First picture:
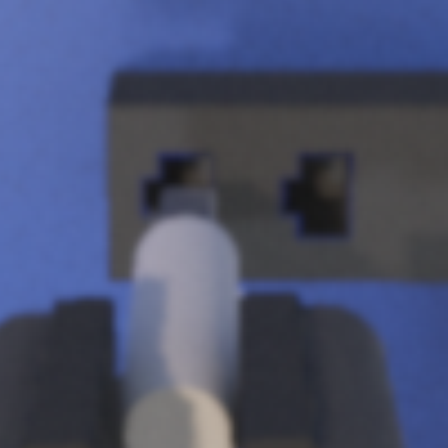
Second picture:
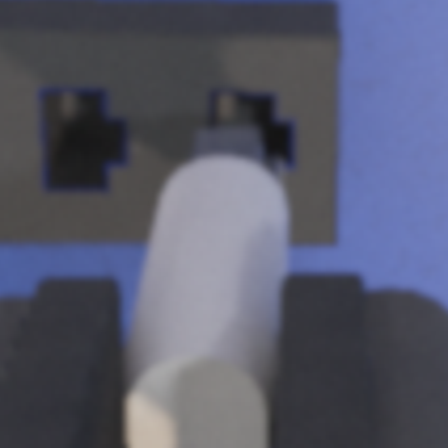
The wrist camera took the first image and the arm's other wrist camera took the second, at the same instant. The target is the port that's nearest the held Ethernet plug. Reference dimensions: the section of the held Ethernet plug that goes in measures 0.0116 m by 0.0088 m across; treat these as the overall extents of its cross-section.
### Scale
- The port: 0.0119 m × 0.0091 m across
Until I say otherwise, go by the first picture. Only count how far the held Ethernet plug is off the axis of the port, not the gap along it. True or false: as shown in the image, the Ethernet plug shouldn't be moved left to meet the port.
False
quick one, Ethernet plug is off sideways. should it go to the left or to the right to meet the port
to the left
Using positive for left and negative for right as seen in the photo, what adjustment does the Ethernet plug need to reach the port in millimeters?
+1 mm
